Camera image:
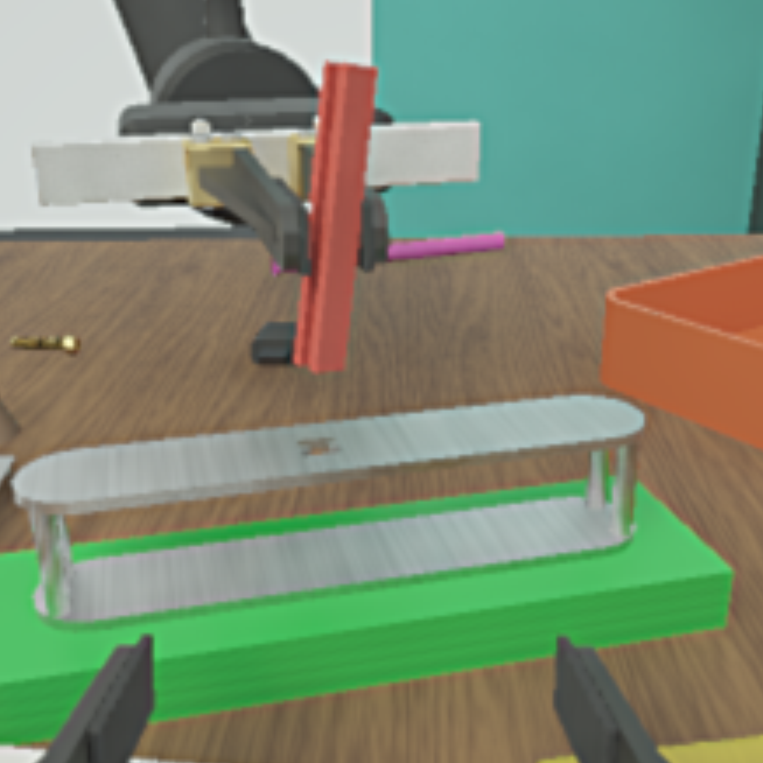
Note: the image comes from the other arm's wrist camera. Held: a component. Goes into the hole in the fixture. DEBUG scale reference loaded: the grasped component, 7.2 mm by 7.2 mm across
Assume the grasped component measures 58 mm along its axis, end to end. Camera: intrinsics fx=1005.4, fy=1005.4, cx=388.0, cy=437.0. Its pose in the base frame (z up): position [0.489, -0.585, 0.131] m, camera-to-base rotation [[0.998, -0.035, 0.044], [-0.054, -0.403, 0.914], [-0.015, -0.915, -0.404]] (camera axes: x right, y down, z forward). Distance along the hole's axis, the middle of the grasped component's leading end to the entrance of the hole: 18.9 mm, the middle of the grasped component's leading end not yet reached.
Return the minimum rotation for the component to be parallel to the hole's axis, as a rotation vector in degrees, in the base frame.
[5, -8, 0]
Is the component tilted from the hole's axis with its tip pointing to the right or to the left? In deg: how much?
8 degrees left
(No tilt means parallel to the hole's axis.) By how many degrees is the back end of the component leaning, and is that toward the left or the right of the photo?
8°, toward the right.
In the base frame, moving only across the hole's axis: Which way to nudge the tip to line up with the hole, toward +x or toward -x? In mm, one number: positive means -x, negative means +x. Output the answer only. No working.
0.9
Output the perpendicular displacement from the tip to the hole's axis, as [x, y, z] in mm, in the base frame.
[-0.9, 3.3, 0.0]
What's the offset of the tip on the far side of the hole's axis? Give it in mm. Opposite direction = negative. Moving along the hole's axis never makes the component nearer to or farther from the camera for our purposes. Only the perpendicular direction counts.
-3.4
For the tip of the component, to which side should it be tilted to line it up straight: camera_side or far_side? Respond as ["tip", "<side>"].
["tip", "far_side"]
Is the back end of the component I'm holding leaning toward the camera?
No.
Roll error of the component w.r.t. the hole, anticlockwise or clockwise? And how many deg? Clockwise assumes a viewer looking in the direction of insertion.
Hard to tell from this view: somewhere between 20 degrees anticlockwise and 65 degrees anticlockwise. A closer look or another angle would help.
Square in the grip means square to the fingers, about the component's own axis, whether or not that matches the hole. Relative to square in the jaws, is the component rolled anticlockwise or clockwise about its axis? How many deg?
Can't tell exactly from this view: probably between 22 degrees anticlockwise and 68 degrees anticlockwise. A closer look or another angle would help.
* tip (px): x=319, y=367
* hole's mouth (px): x=318, y=446
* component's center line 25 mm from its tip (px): x=332, y=242
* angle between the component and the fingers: 86 degrees
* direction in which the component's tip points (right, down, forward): [-0.12, 0.94, 0.31]
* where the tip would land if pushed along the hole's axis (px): x=322, y=452
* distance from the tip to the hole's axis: 3.4 mm
